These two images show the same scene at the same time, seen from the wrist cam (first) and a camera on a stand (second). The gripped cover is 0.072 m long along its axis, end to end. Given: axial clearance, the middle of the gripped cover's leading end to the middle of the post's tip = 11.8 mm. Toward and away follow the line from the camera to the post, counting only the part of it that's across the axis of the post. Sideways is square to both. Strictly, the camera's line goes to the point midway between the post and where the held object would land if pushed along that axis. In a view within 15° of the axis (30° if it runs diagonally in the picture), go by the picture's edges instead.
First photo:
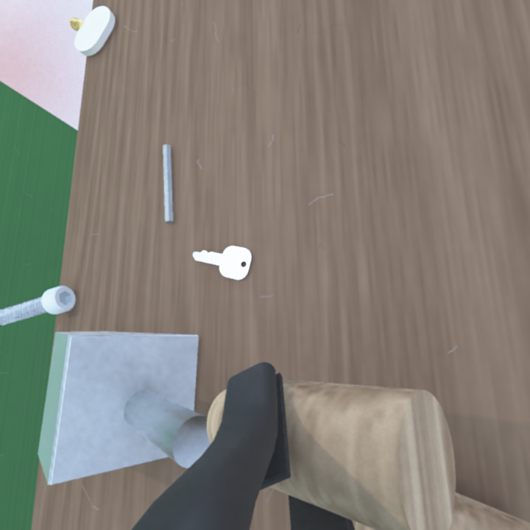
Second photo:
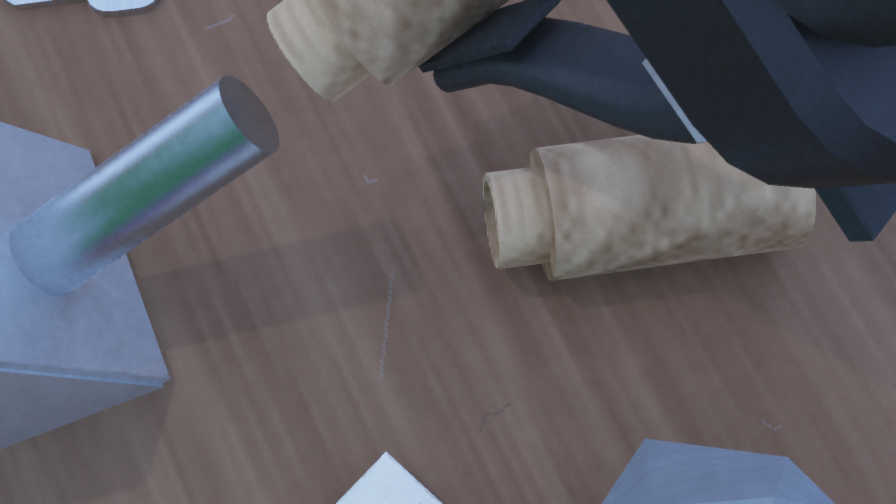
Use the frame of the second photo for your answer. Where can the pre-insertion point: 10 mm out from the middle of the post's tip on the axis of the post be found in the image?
(287, 87)

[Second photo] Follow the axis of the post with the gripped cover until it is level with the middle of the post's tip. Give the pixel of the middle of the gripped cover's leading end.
(258, 87)

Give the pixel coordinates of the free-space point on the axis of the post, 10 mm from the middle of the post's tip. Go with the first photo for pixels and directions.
(208, 449)

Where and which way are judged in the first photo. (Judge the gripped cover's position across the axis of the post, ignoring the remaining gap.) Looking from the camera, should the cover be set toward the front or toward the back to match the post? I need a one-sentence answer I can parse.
It should be set toward the front.

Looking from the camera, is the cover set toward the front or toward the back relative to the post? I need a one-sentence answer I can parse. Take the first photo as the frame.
It is set toward the back.

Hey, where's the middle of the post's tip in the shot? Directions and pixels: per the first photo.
(195, 441)

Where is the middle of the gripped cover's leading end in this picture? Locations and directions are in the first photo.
(231, 419)

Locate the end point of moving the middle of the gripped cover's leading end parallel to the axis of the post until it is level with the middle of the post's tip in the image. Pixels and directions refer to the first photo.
(215, 412)

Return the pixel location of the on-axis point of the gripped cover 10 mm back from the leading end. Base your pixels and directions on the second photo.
(339, 29)

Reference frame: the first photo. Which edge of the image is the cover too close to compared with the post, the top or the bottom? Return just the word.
top

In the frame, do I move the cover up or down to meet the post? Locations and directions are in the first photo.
down

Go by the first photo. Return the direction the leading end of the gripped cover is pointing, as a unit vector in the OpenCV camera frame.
[-0.69, 0.20, 0.69]

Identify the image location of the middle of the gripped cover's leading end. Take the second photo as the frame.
(301, 57)

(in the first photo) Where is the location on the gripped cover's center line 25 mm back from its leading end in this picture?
(278, 430)

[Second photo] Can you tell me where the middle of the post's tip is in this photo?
(249, 114)

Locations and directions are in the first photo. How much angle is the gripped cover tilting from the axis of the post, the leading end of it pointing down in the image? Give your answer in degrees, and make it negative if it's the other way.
+6

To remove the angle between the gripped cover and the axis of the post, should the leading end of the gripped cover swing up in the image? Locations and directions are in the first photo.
yes

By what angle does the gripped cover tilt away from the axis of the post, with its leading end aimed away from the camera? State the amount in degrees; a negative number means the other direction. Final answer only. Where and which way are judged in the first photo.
-2

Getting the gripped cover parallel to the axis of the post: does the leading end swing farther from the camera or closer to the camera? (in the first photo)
farther

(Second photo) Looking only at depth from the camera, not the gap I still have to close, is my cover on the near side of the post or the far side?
It's on the far side.

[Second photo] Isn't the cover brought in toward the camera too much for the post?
No
